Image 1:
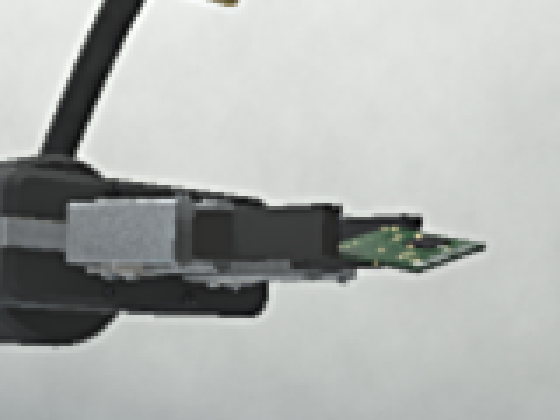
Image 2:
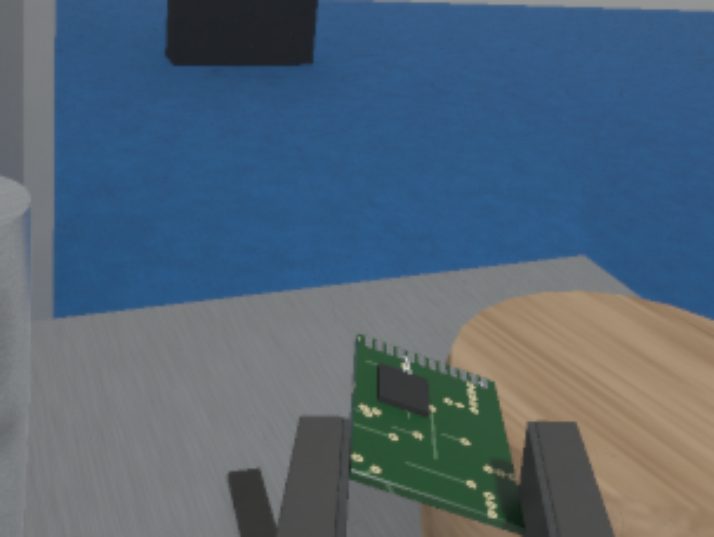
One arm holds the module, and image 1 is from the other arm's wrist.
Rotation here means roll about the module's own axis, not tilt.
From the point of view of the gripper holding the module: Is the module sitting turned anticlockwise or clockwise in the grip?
clockwise
